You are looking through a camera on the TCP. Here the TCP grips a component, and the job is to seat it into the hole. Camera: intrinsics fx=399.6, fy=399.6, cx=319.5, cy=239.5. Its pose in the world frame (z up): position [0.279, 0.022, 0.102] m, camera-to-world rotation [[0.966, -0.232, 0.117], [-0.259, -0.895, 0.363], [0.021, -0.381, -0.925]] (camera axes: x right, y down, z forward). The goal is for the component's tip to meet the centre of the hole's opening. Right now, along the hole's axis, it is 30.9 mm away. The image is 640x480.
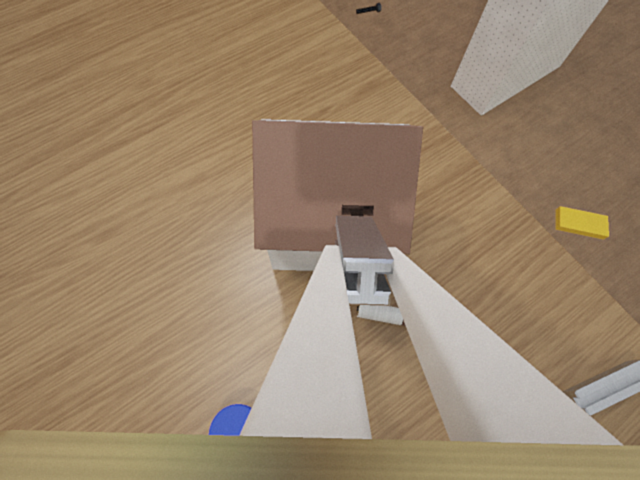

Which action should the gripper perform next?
Move the component 4.4 mm right and 2.8 mm to the far side. Then slide it straight in.

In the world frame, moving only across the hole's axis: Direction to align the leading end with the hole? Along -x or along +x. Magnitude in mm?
+x, 4.7 mm

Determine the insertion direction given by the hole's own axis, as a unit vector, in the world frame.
[0.18, 0.61, -0.77]

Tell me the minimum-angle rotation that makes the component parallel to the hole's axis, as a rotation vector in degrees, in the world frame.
[0, 0, 0]

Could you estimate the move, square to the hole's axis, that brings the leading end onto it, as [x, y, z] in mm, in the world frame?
[4.7, -2.2, -0.7]

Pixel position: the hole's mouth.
(356, 220)

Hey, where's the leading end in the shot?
(352, 232)

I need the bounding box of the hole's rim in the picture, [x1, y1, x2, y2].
[340, 204, 373, 236]

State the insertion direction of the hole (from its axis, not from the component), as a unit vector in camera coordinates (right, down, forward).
[0.00, -0.30, 0.96]

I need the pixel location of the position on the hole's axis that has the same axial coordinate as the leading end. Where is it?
(361, 234)

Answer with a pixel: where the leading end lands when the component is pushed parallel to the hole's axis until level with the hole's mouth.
(348, 218)
